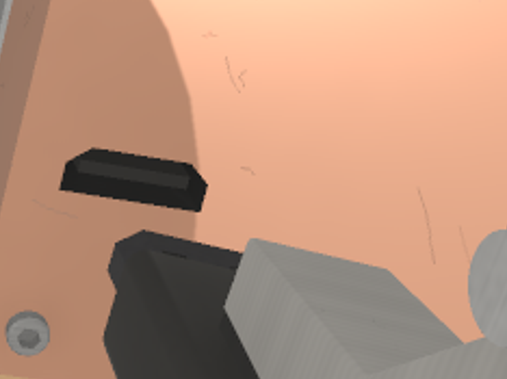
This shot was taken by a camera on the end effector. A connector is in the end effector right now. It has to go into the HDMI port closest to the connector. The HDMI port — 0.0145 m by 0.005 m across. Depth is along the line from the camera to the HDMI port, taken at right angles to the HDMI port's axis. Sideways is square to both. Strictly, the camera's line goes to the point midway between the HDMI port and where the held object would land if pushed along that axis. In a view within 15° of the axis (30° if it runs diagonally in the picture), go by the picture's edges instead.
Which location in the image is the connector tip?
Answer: x=187, y=263
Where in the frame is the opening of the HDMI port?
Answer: x=136, y=178
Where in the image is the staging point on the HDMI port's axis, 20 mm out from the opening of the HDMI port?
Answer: x=203, y=307
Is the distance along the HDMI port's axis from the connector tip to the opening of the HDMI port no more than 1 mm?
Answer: no
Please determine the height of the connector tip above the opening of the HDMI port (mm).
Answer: 9.5
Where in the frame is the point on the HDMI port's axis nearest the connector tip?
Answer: x=164, y=233
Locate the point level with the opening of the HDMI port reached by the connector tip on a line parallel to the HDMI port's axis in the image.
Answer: x=157, y=206
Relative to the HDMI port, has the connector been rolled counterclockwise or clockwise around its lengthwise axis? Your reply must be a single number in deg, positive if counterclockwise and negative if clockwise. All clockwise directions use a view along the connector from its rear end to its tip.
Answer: -3.4
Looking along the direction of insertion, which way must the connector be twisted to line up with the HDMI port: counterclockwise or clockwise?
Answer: counterclockwise
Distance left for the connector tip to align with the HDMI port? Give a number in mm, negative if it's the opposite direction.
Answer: 0.6
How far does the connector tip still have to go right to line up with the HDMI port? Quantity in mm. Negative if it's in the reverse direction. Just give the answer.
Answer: -0.6
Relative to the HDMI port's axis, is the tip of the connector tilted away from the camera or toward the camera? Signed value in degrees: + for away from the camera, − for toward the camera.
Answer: 4.4
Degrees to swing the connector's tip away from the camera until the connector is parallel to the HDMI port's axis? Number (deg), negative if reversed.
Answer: -4.4
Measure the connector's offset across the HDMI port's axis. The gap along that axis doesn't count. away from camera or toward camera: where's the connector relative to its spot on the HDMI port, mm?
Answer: away from camera, 3.8 mm
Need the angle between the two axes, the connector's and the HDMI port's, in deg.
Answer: 4.6
